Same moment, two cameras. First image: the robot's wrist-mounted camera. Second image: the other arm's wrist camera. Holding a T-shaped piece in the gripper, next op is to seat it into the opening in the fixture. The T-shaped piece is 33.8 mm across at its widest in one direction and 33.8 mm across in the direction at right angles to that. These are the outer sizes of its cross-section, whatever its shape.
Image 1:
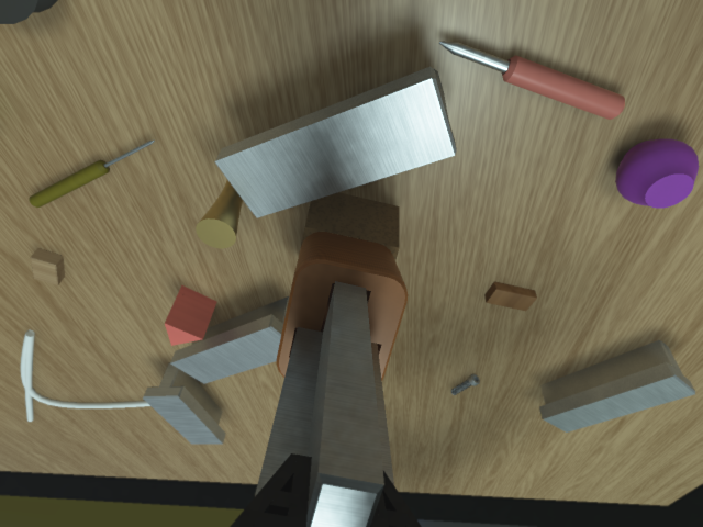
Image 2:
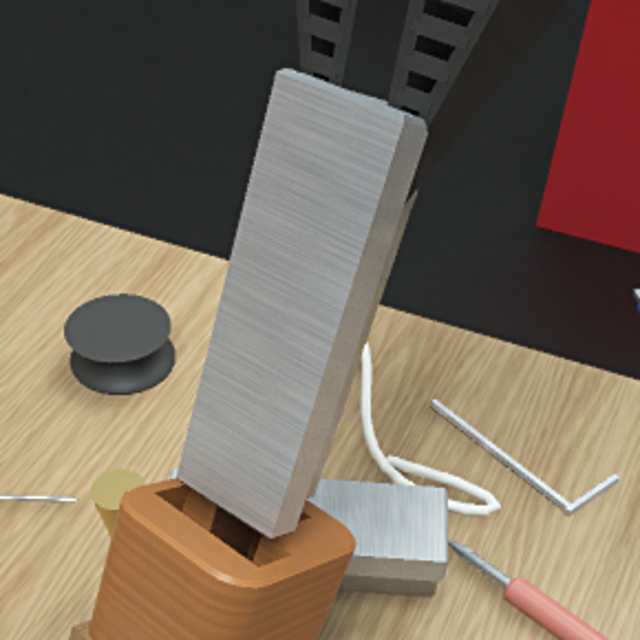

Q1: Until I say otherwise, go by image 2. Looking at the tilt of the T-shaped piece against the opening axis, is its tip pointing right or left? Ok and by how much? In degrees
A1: right, 1.8°

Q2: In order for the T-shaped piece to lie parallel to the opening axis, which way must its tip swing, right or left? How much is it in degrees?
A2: left, 1.8°

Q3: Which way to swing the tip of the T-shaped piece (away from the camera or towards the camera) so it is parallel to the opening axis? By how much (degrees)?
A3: away, 1.3°

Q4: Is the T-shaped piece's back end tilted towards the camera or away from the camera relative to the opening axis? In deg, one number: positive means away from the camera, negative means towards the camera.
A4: 1.3

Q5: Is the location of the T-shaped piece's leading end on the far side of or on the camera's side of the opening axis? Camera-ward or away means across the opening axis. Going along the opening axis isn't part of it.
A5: far side

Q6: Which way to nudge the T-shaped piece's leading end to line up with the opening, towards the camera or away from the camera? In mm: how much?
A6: towards, 4.6 mm
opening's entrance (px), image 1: (341, 327)
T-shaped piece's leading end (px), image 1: (341, 320)
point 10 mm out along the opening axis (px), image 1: (341, 339)
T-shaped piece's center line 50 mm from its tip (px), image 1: (337, 395)
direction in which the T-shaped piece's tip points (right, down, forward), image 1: [-0.01, -0.33, 0.95]
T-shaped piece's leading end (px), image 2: (260, 500)
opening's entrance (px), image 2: (250, 515)
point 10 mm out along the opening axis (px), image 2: (260, 483)
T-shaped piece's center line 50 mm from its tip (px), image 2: (315, 321)
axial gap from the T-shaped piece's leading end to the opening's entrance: 3.2 mm
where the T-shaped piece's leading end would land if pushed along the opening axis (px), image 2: (257, 510)
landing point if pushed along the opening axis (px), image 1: (341, 317)
